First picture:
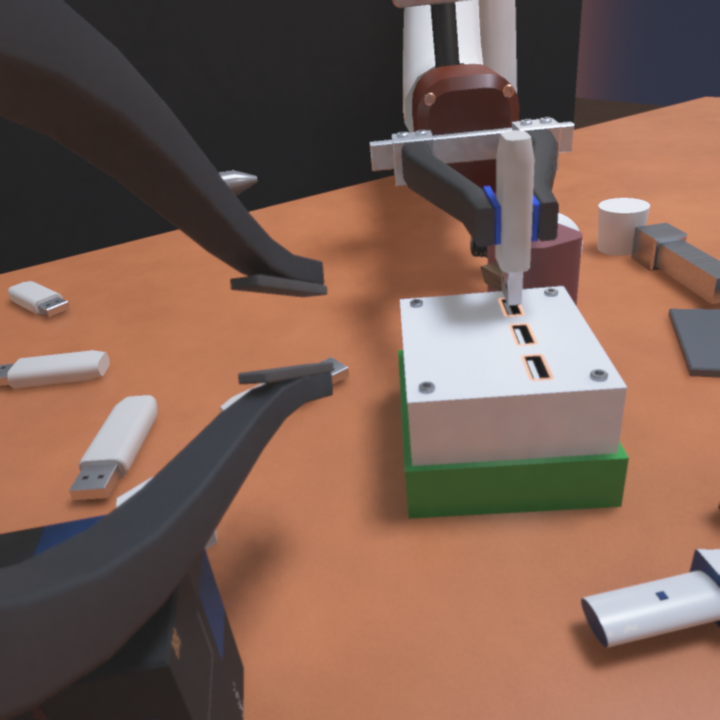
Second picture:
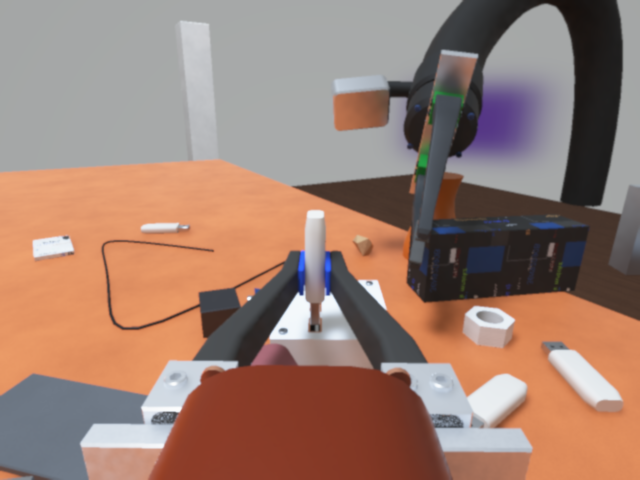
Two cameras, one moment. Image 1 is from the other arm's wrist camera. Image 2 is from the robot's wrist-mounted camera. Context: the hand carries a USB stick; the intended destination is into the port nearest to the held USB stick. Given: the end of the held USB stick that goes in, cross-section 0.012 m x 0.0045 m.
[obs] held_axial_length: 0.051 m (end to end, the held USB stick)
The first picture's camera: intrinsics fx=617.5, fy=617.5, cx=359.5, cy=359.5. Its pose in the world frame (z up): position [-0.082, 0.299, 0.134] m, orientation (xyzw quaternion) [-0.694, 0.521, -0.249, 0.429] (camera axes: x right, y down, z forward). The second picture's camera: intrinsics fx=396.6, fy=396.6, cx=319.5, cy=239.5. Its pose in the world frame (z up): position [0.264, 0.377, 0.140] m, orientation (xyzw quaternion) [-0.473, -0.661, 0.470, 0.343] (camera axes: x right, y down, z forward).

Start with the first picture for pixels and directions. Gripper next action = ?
It's lined up and straight, so slide it straight in.
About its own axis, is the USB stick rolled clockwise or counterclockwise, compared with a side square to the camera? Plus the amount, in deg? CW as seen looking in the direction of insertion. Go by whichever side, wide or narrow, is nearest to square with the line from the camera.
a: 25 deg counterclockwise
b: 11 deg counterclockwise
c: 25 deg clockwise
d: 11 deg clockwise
b
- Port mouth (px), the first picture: (511, 306)
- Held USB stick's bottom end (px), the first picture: (511, 297)
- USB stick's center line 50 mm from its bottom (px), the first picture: (515, 140)
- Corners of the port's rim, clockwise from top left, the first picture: (500, 299), (514, 298), (522, 314), (507, 315)
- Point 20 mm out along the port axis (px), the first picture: (512, 249)
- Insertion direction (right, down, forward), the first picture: [0.10, 0.86, 0.51]
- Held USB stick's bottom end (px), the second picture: (315, 318)
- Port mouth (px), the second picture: (315, 324)
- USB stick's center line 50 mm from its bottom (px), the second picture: (315, 217)
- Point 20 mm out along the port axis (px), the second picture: (315, 286)
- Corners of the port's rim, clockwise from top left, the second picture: (310, 318), (320, 318), (319, 331), (309, 331)
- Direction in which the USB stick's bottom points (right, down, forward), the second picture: [-0.01, 0.95, 0.32]
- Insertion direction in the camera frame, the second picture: [-0.01, 0.95, 0.32]
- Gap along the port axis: 3.4 mm
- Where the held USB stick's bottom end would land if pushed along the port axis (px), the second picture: (315, 324)
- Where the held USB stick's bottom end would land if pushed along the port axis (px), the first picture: (511, 306)
